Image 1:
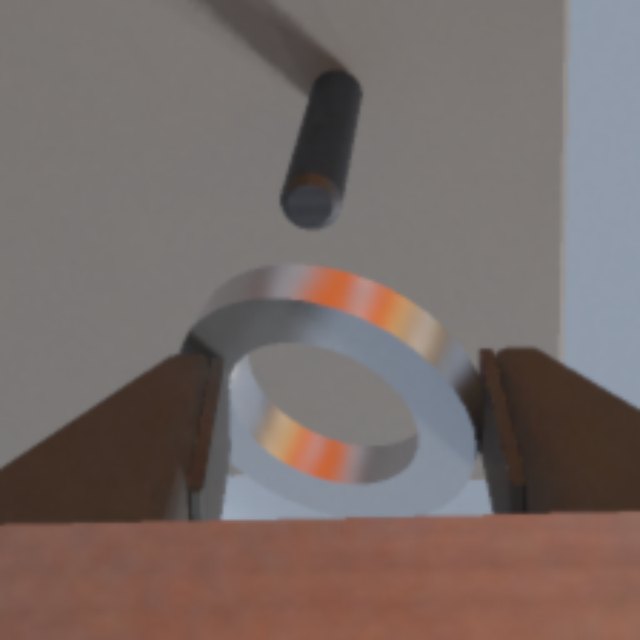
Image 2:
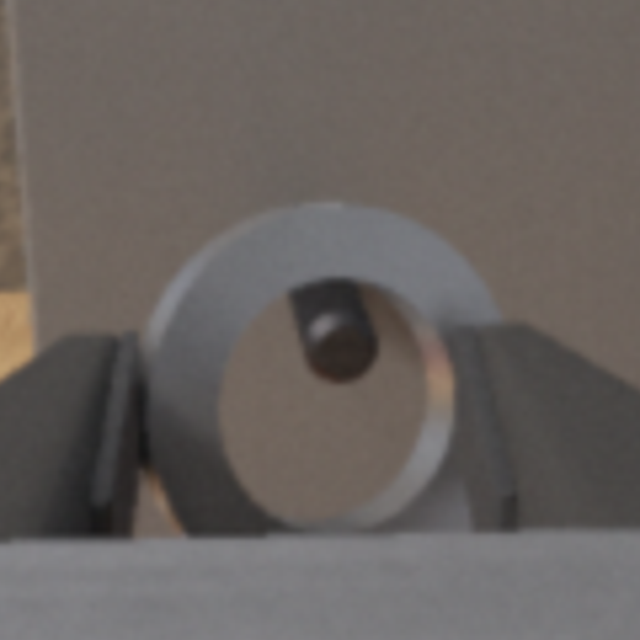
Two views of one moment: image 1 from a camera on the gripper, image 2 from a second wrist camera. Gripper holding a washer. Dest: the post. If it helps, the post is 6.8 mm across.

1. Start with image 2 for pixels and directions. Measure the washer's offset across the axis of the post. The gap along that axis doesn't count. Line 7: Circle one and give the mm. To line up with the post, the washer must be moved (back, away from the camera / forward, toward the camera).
Back, away from the camera, 7 mm
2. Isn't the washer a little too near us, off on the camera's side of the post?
Yes
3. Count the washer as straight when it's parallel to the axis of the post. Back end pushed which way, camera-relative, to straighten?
Away from the camera.
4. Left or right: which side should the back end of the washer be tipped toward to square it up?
Left
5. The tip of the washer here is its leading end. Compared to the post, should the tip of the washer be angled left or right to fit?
Right.
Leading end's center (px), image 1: [338, 378]
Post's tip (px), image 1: [310, 205]
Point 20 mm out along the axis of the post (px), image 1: [288, 298]
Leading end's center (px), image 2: [317, 395]
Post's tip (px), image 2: [342, 352]
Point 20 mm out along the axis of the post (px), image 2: [376, 451]
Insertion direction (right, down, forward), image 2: [-0.08, -0.17, 0.98]
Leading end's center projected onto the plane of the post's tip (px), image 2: [287, 286]
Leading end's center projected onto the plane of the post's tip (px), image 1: [356, 259]
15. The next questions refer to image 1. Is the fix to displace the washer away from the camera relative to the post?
No
